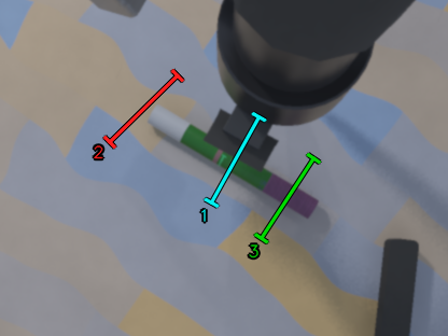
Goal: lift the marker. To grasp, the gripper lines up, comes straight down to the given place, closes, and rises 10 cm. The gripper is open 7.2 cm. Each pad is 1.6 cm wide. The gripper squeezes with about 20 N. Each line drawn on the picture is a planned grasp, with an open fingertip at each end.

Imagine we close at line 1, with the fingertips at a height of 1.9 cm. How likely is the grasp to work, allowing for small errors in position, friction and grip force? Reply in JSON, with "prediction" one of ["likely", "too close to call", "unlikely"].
{"prediction": "unlikely"}
